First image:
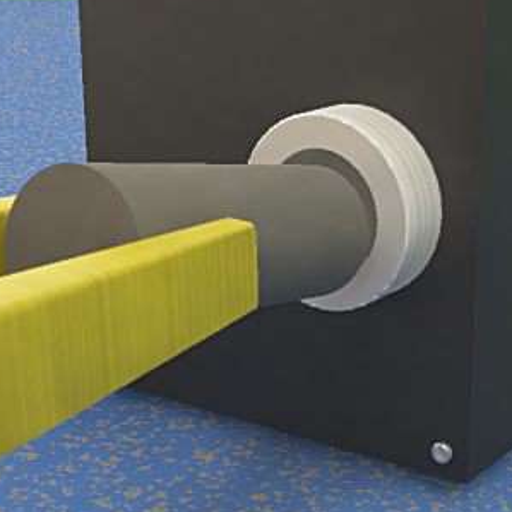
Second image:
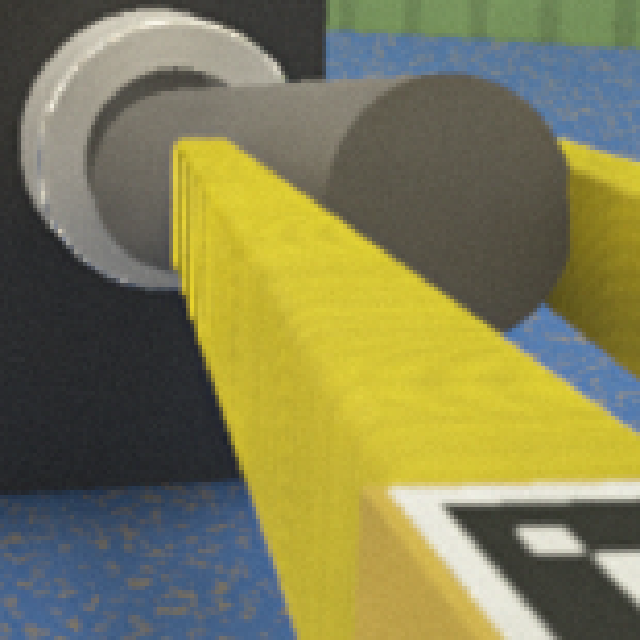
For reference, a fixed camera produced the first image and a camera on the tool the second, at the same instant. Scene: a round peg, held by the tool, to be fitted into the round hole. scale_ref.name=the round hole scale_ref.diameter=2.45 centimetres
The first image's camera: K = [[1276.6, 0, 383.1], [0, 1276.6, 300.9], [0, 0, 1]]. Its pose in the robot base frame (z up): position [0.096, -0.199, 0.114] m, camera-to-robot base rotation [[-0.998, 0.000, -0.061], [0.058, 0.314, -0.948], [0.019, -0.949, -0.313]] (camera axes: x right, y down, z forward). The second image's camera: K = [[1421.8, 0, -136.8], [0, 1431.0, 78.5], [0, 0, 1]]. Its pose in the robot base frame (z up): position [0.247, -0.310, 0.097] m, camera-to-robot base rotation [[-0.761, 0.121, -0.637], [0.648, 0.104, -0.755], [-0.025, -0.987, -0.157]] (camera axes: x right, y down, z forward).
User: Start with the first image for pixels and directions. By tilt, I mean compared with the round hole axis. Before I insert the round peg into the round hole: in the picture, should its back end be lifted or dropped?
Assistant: Dropped
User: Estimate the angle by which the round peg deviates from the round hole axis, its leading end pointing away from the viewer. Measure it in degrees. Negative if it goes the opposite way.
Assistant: 8.1
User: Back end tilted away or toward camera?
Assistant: toward
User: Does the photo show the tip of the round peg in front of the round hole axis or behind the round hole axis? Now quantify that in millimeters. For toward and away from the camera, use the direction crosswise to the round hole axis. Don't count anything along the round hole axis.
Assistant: behind, 1 mm
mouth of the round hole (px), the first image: [321, 214]
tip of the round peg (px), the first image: [310, 231]
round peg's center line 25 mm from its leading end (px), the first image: [233, 237]
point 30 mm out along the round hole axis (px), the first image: [217, 250]
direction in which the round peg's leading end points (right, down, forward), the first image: [0.46, -0.09, 0.88]
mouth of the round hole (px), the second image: [172, 157]
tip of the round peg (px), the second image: [179, 181]
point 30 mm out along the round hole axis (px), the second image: [251, 211]
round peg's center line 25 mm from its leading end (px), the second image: [258, 189]
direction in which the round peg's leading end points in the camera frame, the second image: [-0.15, 0.03, 0.99]
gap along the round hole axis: 3 mm
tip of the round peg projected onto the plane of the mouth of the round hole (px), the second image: [172, 175]
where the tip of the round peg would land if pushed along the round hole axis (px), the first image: [320, 227]
